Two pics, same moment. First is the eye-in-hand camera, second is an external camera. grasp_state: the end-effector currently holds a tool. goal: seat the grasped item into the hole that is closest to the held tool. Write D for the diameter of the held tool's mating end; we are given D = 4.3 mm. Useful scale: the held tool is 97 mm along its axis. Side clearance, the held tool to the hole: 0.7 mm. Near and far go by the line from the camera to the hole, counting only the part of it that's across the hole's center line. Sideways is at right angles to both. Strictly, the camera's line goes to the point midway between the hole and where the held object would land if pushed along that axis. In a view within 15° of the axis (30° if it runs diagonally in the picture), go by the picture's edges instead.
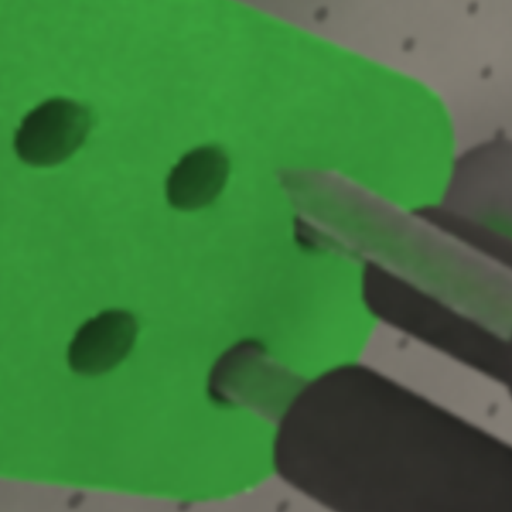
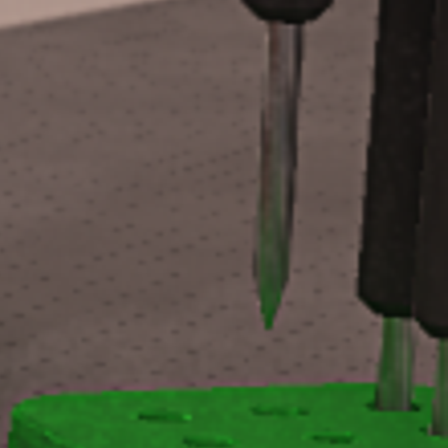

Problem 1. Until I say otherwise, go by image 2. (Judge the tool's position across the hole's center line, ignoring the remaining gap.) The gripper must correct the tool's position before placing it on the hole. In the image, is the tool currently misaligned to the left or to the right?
To the left
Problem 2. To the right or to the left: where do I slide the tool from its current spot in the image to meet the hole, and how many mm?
To the right, 2 mm
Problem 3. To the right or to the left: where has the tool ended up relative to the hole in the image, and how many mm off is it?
To the left, 2 mm
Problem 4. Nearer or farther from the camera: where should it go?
nearer
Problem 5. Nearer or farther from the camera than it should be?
farther
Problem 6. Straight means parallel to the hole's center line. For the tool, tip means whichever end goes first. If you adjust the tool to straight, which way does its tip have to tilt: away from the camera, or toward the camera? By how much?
Toward the camera, 3 degrees
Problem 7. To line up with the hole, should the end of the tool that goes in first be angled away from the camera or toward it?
toward
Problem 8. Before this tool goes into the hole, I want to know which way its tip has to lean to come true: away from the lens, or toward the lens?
Toward the lens
